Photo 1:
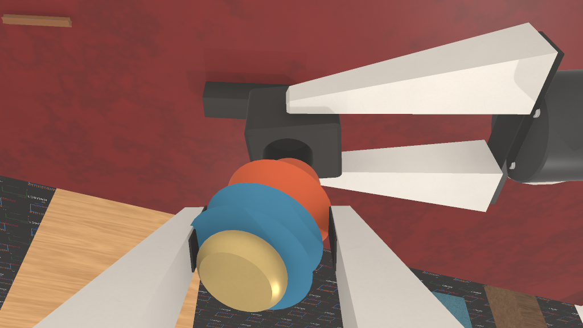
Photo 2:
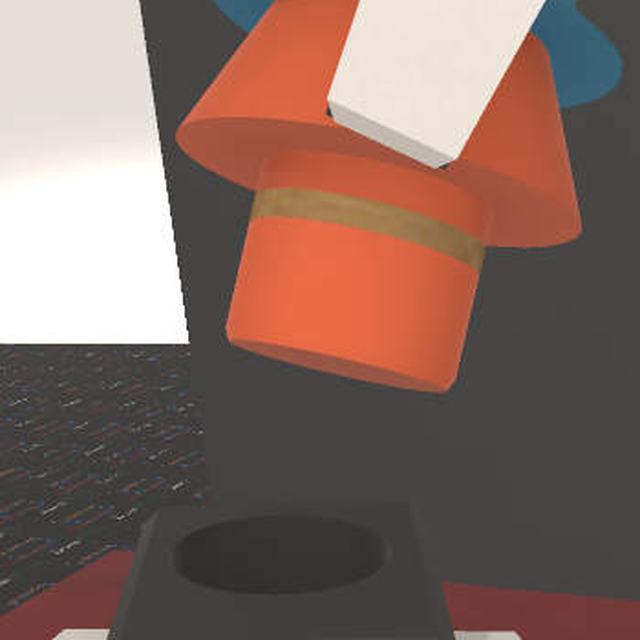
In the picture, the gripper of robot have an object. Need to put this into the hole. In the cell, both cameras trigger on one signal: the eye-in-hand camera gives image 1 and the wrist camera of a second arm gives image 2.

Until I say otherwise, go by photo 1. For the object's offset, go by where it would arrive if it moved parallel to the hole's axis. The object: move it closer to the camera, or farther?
Farther
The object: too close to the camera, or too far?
Too close
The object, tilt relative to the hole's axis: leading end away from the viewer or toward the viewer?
away
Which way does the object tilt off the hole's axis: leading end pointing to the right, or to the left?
right
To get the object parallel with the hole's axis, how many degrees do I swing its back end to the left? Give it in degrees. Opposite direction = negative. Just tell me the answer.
-18
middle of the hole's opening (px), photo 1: (287, 158)
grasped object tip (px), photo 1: (293, 182)
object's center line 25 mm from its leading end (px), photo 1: (273, 216)
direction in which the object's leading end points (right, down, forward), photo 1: [0.31, -0.49, 0.82]
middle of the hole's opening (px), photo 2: (280, 551)
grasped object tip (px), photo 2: (337, 366)
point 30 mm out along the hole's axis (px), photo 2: (274, 295)
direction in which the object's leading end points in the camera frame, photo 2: [-0.22, 0.97, 0.02]
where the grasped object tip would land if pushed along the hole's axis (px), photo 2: (339, 561)
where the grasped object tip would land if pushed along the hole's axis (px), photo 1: (293, 147)
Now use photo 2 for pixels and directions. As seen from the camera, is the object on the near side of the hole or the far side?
near
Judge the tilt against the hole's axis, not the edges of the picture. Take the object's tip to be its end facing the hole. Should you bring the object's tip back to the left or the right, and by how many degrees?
The right, 14°
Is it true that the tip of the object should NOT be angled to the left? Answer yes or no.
yes
